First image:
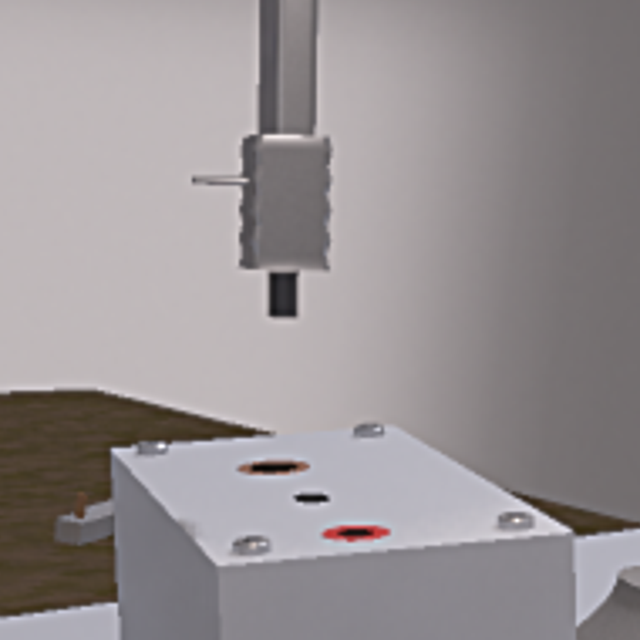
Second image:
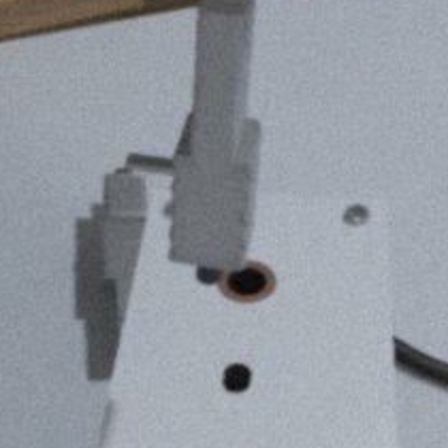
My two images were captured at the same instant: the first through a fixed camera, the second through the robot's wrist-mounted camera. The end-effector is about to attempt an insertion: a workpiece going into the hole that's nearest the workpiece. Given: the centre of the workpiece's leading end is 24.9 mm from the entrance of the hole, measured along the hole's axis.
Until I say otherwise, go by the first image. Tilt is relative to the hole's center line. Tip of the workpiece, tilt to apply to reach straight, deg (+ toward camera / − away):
-4.7°
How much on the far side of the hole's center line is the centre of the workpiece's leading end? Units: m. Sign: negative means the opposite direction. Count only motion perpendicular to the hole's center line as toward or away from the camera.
-0.002
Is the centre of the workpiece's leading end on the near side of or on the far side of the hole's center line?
near side
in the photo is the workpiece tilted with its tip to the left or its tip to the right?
left
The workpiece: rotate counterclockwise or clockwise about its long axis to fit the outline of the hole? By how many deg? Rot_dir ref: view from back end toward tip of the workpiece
counterclockwise, 3.9 deg
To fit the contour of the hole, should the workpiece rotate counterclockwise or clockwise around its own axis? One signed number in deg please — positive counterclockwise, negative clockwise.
3.9
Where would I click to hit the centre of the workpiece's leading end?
(282, 316)
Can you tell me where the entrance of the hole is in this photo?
(311, 498)
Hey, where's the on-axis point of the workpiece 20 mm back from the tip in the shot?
(285, 164)
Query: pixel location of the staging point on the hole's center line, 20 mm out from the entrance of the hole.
(306, 350)
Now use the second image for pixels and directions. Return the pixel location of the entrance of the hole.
(236, 377)
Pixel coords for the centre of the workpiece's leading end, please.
(209, 273)
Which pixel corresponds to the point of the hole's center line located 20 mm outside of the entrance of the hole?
(235, 289)
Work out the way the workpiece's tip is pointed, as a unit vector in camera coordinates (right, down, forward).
[-0.09, 0.81, 0.57]
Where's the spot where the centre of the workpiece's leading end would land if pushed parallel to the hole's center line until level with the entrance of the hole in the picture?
(214, 385)
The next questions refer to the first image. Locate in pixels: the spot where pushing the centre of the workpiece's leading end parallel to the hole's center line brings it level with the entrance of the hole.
(289, 502)
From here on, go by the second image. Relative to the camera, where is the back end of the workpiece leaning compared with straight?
Away from the camera
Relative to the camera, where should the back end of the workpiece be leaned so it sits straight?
Toward the camera
